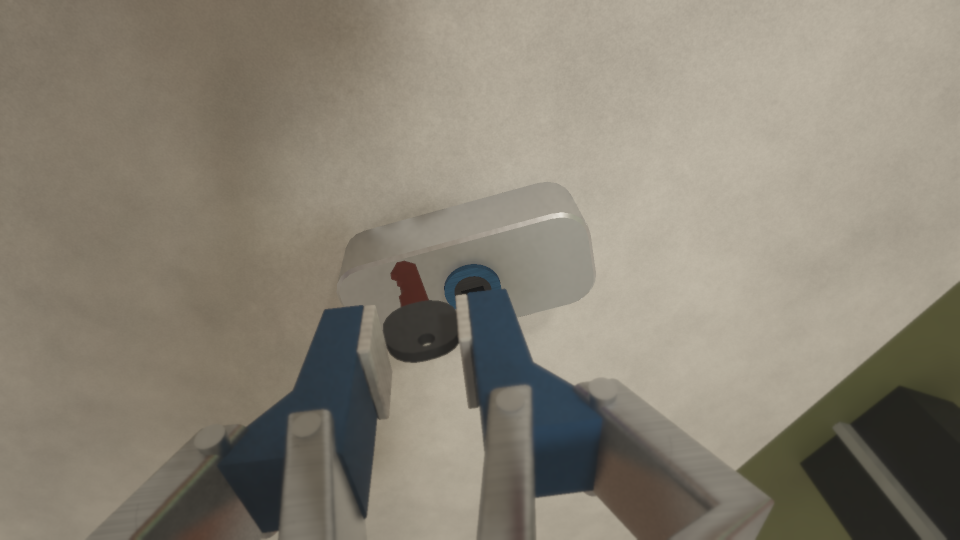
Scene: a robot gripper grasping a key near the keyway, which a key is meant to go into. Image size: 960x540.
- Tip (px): (401, 264)
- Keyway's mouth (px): (473, 291)
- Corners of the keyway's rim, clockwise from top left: (460, 291), (483, 285), (485, 291), (462, 297)
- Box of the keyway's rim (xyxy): [460, 285, 485, 297]
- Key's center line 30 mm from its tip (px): (422, 328)
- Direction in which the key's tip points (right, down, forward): [-0.30, -0.52, 0.80]
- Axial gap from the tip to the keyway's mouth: 22.3 mm
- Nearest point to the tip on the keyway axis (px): (478, 333)
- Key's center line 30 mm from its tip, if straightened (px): (396, 336)
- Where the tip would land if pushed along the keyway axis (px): (403, 225)
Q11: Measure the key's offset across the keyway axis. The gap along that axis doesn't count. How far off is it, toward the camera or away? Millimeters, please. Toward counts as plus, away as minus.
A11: +28.6 mm
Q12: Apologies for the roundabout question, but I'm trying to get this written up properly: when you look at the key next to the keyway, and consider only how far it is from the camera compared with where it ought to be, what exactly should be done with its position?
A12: Move it farther from the camera
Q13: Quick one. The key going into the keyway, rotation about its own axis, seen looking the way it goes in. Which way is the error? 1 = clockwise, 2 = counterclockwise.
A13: 1
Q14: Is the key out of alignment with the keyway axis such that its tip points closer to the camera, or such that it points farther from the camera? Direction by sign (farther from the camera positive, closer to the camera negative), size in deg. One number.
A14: 3
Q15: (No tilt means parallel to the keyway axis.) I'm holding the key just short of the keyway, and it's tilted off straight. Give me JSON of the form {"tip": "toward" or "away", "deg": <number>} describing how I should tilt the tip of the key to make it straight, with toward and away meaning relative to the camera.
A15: {"tip": "toward", "deg": 3}
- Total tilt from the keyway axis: 12°
